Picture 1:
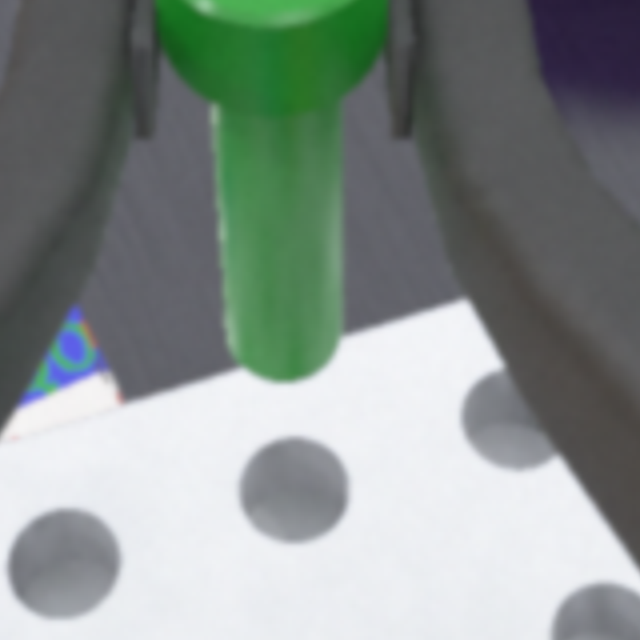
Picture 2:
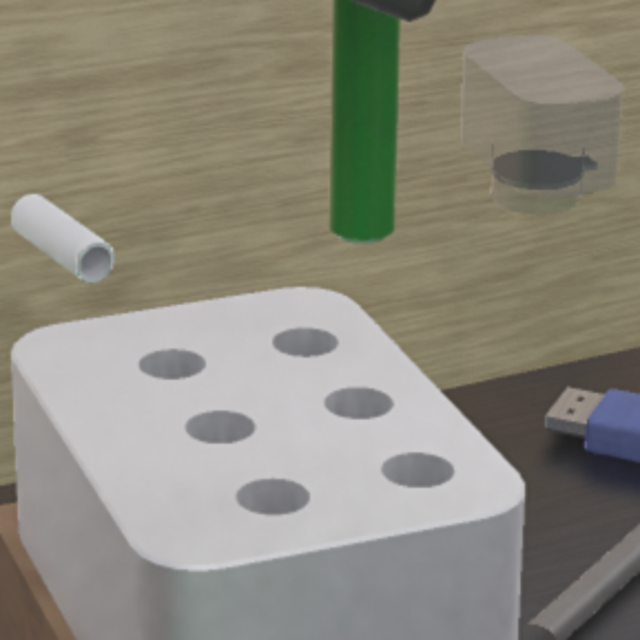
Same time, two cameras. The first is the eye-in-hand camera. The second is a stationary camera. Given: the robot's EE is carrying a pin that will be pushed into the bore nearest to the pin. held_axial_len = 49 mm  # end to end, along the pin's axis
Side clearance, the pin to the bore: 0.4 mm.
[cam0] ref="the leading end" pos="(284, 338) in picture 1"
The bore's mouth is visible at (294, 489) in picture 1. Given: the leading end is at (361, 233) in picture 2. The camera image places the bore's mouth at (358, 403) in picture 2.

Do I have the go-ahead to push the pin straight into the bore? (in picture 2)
Yes. It's lined up and straight, so push it straight in.
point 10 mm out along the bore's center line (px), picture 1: (292, 431)
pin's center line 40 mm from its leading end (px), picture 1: (273, 16)
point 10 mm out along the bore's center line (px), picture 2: (359, 335)
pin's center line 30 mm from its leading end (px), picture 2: (366, 13)
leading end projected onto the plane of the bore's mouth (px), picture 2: (358, 401)
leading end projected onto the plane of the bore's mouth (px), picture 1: (290, 488)
